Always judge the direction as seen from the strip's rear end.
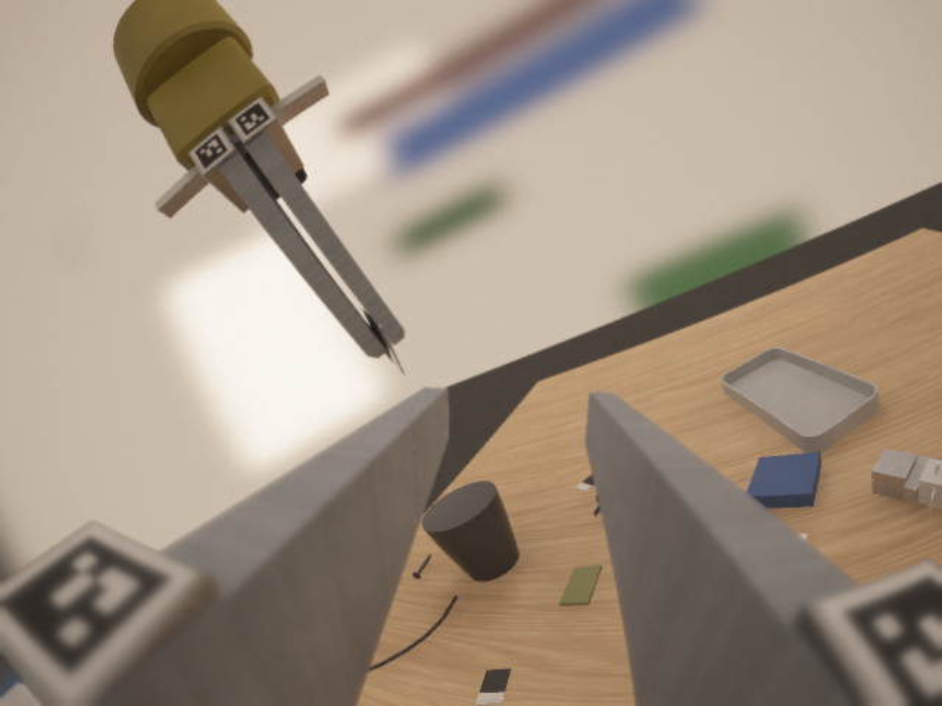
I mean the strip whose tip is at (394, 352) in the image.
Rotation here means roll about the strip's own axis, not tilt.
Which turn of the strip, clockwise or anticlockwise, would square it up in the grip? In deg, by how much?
clockwise, 13.3 degrees
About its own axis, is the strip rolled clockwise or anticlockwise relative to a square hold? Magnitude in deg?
anticlockwise, 13.3 degrees
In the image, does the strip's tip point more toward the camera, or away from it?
toward
